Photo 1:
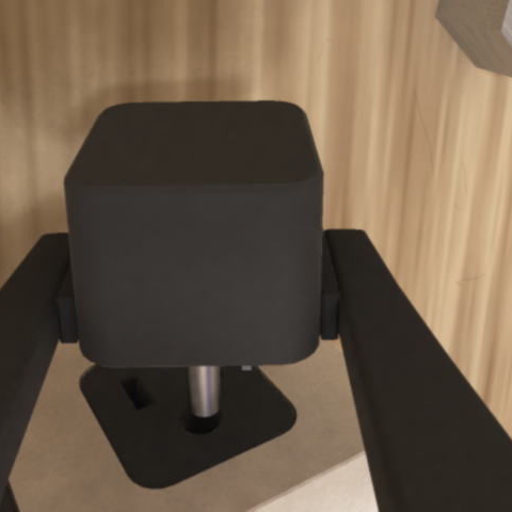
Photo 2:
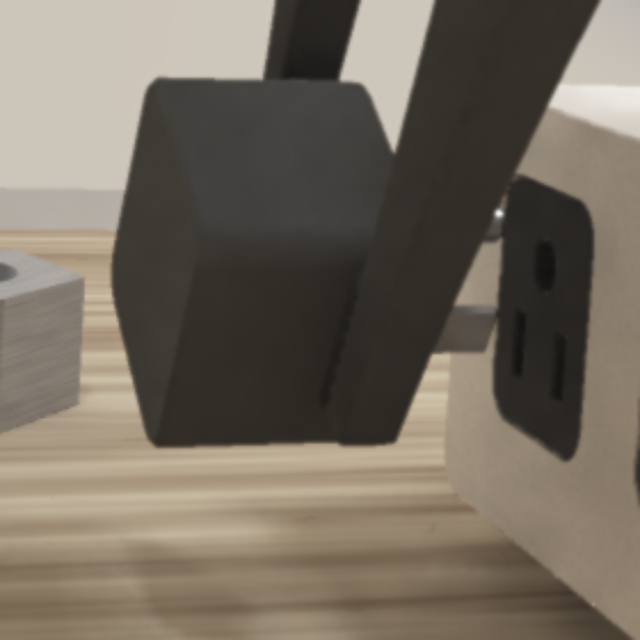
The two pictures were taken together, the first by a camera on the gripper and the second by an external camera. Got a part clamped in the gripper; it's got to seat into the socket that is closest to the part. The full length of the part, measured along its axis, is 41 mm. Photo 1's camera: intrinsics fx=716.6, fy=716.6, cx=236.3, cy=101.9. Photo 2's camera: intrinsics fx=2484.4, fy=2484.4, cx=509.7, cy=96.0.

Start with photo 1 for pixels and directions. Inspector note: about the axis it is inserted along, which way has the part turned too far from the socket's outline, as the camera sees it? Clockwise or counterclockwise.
clockwise

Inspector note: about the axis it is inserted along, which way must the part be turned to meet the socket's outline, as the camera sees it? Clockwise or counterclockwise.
counterclockwise

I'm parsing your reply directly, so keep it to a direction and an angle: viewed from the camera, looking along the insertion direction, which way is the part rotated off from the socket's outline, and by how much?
clockwise 30°

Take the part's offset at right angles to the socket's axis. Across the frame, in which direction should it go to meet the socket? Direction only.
left

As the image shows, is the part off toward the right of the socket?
Yes

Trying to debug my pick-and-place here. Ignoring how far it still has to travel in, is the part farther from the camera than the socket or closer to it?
Closer

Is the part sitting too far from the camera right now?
No

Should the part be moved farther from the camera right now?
Yes
